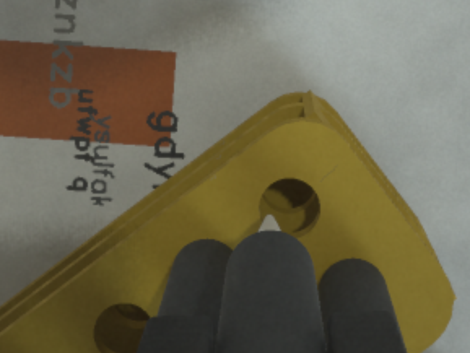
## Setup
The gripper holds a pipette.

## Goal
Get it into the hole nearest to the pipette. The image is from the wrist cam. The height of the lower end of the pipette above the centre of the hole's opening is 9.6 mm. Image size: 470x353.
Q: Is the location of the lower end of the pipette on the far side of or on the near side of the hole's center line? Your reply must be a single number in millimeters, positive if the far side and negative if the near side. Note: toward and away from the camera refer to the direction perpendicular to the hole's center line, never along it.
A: -1

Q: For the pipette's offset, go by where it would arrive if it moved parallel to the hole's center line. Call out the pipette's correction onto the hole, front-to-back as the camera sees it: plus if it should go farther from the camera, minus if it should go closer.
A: +1 mm

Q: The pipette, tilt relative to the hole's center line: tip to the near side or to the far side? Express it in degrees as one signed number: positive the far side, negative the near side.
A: 3
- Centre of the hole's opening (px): (289, 208)
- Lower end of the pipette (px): (269, 219)
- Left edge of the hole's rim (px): (258, 208)
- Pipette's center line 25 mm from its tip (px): (270, 265)
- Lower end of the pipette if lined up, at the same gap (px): (290, 224)
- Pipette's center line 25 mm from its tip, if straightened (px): (268, 271)
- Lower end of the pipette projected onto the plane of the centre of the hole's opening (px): (269, 203)
